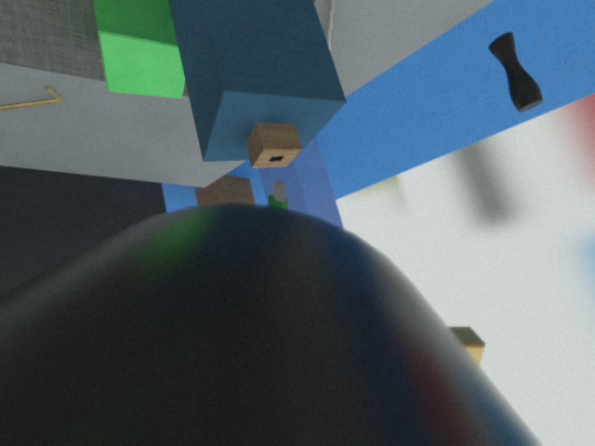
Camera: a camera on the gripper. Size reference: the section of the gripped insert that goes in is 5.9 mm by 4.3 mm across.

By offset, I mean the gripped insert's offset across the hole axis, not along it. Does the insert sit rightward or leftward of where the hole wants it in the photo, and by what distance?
Leftward, 1.8 mm

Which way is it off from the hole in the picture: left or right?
Left

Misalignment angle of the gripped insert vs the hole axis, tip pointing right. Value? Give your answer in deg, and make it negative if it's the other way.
+15

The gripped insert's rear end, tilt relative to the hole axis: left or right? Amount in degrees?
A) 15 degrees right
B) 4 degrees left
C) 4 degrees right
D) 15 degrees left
D

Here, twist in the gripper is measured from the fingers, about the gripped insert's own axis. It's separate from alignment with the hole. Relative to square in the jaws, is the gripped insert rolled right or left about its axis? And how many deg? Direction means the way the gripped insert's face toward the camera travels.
Hard to tell from this view: probably between 3 degrees left and 39 degrees right. A closer look or another angle would help.

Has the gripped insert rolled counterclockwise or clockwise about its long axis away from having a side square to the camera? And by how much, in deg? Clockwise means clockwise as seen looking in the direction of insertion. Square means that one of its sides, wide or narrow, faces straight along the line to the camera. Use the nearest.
Can't tell exactly from this view: somewhere between 29 degrees clockwise and 13 degrees counterclockwise. I'd look again from closer, or from another side.

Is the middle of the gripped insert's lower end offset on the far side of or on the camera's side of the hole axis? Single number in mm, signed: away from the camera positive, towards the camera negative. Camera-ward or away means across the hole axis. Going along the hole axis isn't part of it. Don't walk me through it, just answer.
+3.4

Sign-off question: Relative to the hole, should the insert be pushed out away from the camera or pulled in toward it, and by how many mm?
In toward the camera, 3.4 mm

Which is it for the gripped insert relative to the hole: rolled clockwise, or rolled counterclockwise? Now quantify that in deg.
Unclear from this view: probably between 17 degrees clockwise and 25 degrees counterclockwise. I'd look again from closer, or from another side.

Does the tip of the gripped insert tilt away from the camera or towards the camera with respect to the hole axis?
away

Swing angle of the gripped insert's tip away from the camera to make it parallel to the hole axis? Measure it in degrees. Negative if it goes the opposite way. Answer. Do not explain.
-9

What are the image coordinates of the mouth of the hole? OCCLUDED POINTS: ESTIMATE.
(276, 158)

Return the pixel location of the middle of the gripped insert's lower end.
(278, 181)

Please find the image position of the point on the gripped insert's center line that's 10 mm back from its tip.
(278, 199)

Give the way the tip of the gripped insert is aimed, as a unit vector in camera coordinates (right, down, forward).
[0.00, -0.95, 0.32]

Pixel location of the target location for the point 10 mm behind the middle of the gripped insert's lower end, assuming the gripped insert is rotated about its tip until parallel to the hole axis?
(283, 199)

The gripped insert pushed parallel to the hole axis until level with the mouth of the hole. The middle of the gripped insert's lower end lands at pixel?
(273, 162)
